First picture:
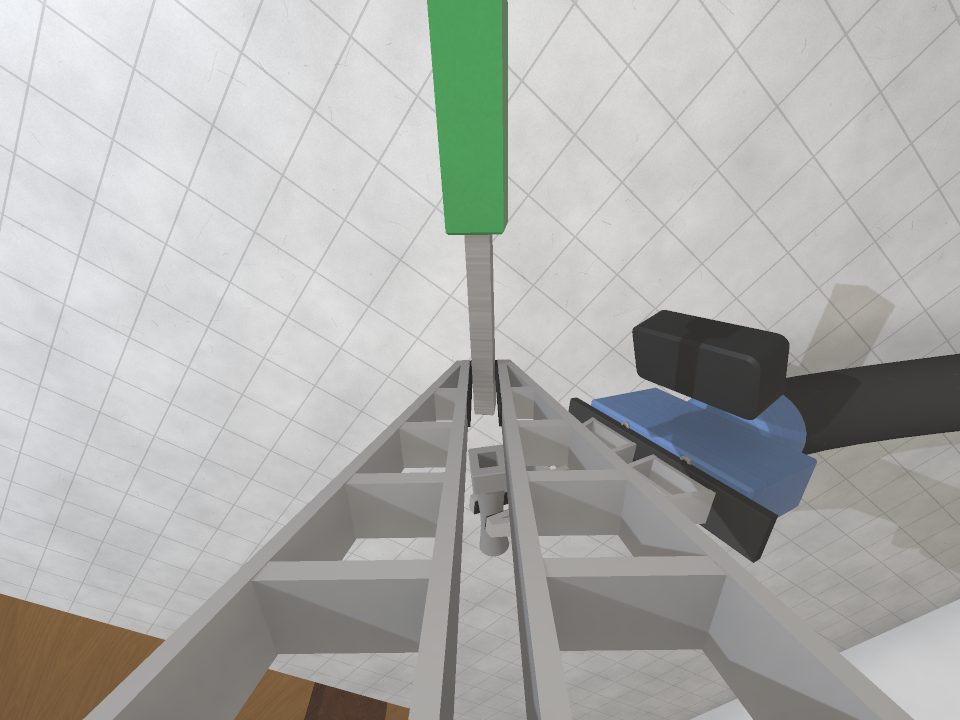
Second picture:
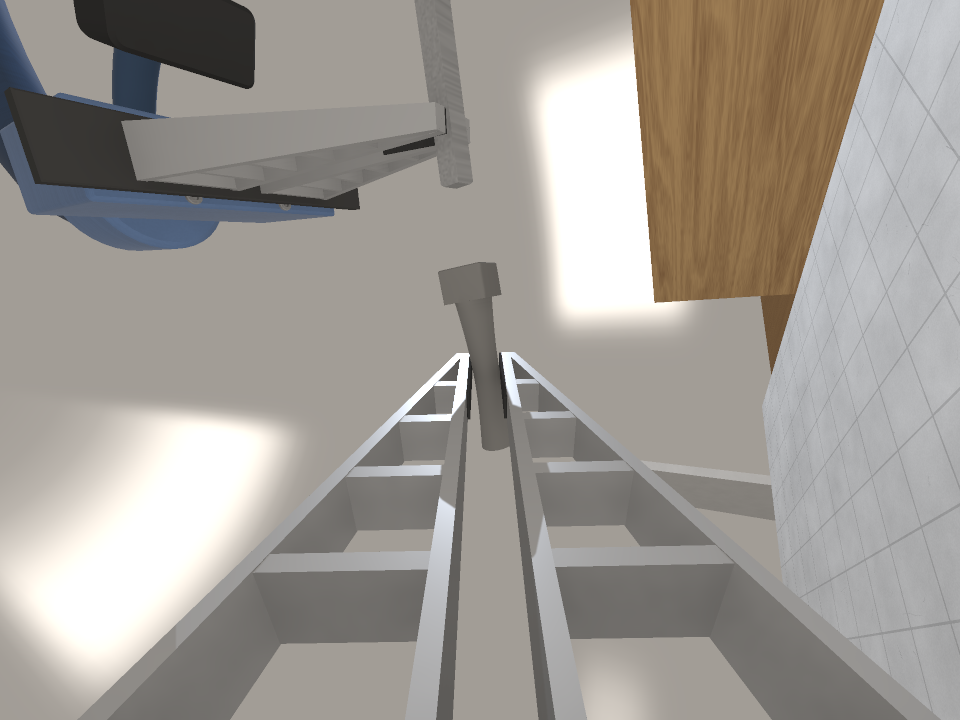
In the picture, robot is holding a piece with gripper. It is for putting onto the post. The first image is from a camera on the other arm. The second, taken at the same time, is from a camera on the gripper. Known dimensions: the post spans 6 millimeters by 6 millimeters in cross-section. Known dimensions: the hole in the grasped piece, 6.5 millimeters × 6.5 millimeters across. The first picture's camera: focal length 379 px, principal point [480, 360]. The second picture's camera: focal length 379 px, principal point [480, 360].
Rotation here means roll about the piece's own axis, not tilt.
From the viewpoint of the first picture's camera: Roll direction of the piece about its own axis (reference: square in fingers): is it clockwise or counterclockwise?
clockwise
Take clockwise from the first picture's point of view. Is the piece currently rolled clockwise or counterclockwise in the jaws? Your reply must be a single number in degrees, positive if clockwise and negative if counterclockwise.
23
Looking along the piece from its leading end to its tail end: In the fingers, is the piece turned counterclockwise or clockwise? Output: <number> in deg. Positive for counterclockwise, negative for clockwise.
-23
